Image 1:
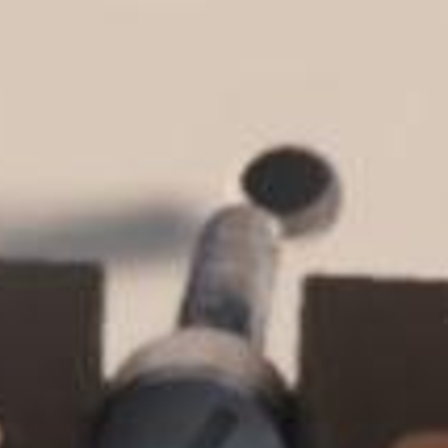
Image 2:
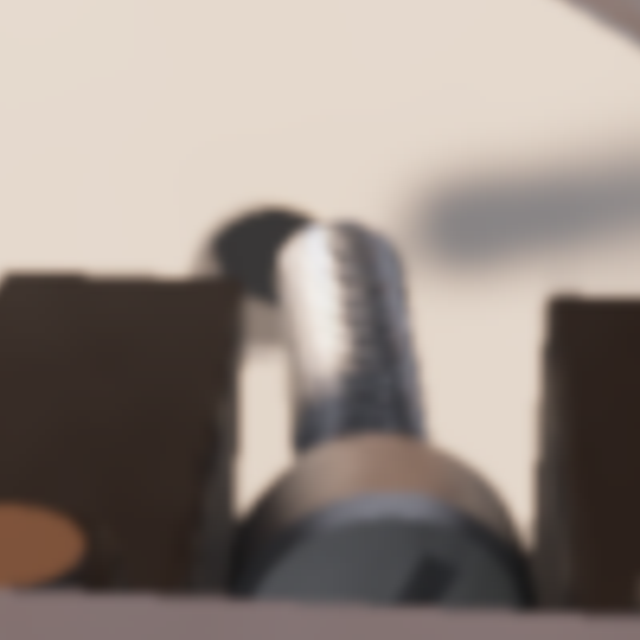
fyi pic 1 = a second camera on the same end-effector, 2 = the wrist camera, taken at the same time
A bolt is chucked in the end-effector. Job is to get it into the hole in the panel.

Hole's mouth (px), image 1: (285, 196)
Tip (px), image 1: (240, 240)
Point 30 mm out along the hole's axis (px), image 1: (299, 386)
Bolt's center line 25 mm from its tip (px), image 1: (205, 401)
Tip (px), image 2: (341, 273)
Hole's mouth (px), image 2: (276, 282)
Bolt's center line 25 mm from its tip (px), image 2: (372, 542)
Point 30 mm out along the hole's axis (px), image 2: (227, 603)
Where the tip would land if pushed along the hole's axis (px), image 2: (344, 243)
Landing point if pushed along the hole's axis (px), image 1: (240, 221)
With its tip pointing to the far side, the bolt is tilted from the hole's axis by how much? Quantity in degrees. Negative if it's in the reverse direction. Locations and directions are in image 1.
1
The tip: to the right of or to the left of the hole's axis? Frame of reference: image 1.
Left
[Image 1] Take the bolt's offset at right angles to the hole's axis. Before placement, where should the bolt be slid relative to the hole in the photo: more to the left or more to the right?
It should be slid more to the right.
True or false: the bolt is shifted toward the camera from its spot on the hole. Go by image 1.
False
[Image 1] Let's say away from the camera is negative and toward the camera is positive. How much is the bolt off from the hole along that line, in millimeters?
-1.8 mm
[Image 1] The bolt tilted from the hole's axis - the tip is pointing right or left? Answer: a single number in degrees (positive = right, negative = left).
5
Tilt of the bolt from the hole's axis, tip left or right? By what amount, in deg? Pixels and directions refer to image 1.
Right, 5 degrees
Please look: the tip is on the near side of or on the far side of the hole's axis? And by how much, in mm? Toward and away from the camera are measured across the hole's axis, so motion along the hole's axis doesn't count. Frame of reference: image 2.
Near side, 2.4 mm
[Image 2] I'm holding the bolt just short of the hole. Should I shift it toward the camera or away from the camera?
I should shift it away from the camera.
